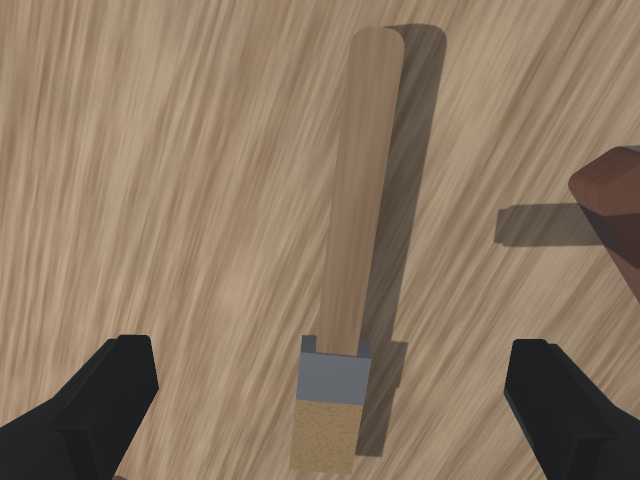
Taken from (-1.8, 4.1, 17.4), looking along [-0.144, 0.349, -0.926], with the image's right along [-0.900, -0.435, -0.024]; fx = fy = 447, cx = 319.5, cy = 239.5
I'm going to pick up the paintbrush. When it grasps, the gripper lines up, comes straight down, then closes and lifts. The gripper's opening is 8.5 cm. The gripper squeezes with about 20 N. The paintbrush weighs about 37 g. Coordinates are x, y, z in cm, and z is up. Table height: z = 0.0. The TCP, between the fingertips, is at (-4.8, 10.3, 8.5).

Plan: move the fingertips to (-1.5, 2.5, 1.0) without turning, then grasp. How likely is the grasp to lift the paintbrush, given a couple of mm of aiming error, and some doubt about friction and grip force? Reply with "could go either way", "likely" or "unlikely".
unlikely

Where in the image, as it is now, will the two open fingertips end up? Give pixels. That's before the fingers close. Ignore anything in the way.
(217, 7) and (477, 6)
